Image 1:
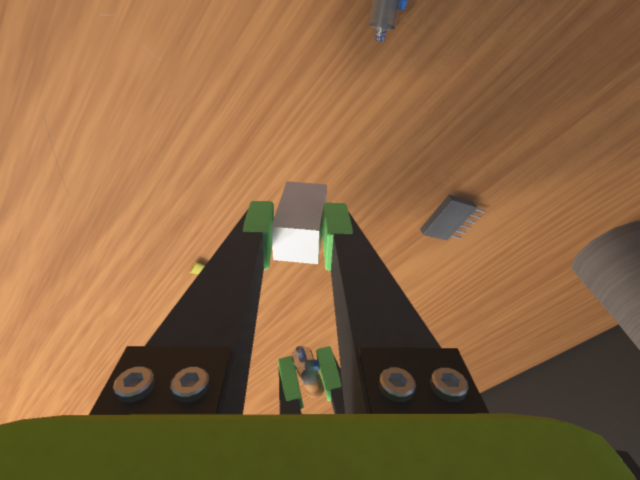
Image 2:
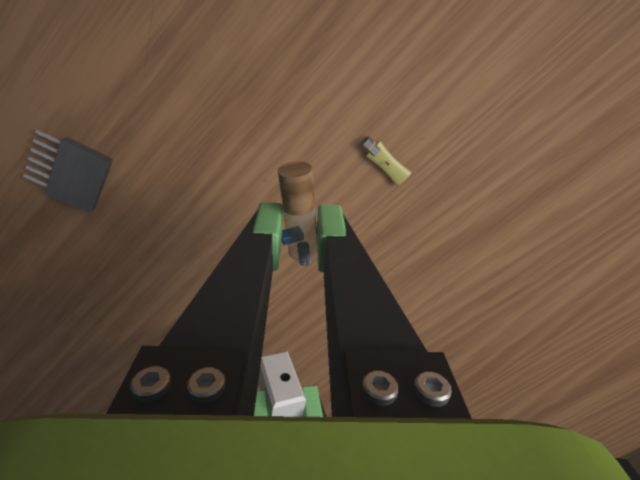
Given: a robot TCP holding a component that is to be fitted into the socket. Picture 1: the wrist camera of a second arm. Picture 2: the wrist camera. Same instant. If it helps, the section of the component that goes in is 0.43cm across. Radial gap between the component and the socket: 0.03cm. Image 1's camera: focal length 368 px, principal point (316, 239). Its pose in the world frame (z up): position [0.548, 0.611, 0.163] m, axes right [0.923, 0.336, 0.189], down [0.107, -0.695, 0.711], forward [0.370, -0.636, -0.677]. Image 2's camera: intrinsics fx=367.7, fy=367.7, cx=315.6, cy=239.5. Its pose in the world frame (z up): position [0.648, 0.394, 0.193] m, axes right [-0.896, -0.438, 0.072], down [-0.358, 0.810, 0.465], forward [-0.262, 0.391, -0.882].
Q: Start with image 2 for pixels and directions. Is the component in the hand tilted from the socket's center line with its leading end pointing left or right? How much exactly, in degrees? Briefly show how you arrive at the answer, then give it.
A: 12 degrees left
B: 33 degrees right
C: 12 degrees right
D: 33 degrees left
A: Leading end at (304, 262)
30 mm back along its center line: (297, 191)
If it were straight, that would be at (317, 188)
The difference has a component of 19.3 px left
At about 3.12 px/mm, that's 19.3 / 3.12 = 6.2 mm
Its tail end leans asin(6.2 / 30) = 12° that way, so its leading end points right
Answer: C
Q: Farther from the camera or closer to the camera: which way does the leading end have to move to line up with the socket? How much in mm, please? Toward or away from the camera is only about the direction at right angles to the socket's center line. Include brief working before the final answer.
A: Image 2: leading end at (304, 262), socket at (285, 377)
Image 1: leading end at (299, 349), socket at (296, 240)
Let g be the gap along the axis, d the offset away from image 2's camera, and s the offset to the right in image 2
s ≈ 0.1 mm
In image 2 it looks 40.0 mm out along the axis: 0.59 g + 0.8 d = 40.0
In image 1 it looks 53.7 mm out along the axis: 0.76 g - 0.62 d + 0.18 s = 53.7
Solving: g = 69.6 mm, d = -1.3 mm
Answer: 1.3 mm farther
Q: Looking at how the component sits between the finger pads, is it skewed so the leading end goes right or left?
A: Right
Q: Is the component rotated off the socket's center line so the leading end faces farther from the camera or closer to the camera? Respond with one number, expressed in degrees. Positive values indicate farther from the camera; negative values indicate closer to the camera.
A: 6
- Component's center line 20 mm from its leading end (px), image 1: (308, 371)
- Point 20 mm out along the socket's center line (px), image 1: (297, 277)
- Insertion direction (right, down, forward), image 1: [0.02, -0.76, -0.65]
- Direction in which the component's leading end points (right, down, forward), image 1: [-0.21, -0.77, -0.61]
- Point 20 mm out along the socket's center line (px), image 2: (290, 348)
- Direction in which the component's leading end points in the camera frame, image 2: [0.06, 0.79, 0.61]
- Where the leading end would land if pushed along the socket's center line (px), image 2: (284, 379)
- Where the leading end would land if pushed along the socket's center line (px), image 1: (297, 243)
